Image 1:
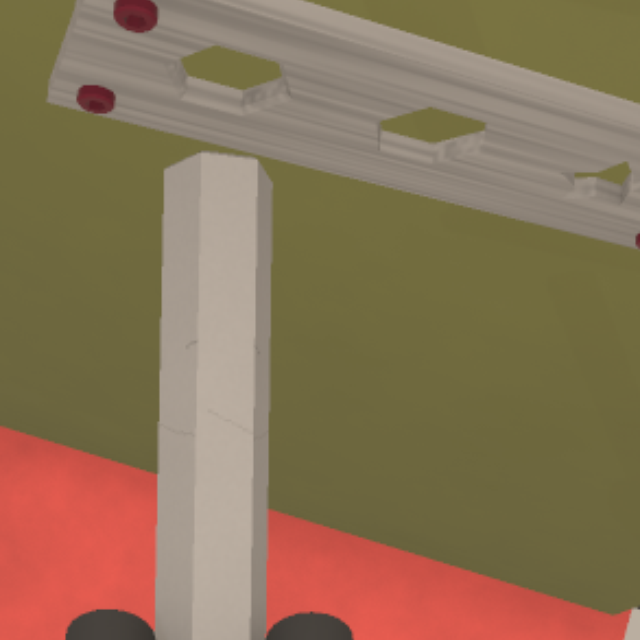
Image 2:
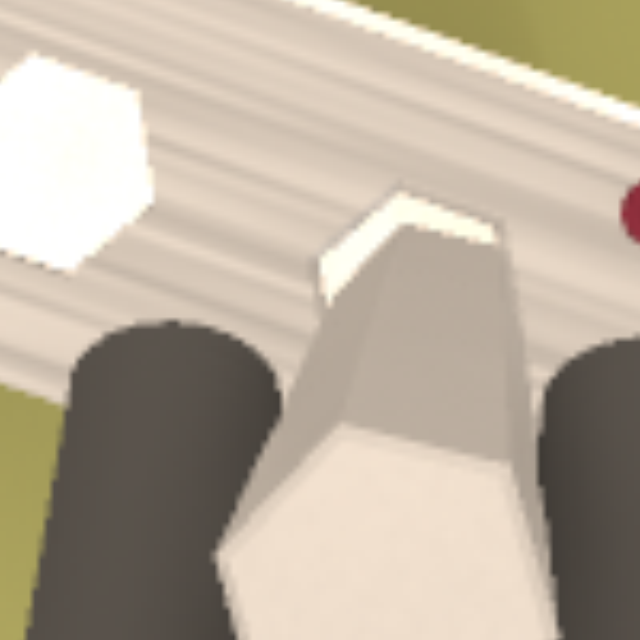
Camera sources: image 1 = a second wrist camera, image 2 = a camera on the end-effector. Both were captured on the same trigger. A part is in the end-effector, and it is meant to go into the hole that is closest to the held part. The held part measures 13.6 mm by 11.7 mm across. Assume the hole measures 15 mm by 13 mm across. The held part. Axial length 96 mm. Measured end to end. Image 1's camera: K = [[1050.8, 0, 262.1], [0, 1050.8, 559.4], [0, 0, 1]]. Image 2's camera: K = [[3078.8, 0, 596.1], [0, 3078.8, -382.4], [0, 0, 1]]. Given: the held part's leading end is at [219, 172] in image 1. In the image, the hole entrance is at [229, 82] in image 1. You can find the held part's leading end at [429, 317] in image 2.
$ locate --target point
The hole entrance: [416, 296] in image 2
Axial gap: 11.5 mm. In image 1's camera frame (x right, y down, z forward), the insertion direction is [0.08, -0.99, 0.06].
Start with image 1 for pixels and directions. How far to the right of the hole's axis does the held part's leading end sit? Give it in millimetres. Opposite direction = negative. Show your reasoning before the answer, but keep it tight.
Leading end at [219, 172], hole at [229, 82]
Gap along the axis ≈ 11.5 mm
Pushed straight in, it lands at [227, 81]
Its miss has a component of 2.6 px to the left
Scale that way ≈ 8.14 px/mm
Offset = 2.6 / 8.14 = 0.3 mm
Answer: -0.3
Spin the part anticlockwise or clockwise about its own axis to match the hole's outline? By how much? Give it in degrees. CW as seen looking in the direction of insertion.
6 deg clockwise
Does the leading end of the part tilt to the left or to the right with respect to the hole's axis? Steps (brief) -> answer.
Leading end at [219, 172]
50 mm back along its center line: [211, 580]
If it were straight, that would be at [183, 579]
The difference has a component of 28.3 px to the right
At about 8.38 px/mm, that's 28.3 / 8.38 = 3.4 mm
Its back end leans asin(3.4 / 50) = 4° that way, so its leading end points to the left
Answer: left
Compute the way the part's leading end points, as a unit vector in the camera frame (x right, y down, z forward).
[0.01, -1.00, 0.06]
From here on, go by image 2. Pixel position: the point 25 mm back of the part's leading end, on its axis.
[422, 363]
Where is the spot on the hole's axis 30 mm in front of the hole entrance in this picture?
[439, 346]
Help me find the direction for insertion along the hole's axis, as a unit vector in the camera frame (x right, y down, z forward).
[-0.10, 0.11, 0.99]
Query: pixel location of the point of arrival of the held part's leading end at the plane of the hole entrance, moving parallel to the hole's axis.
[421, 300]
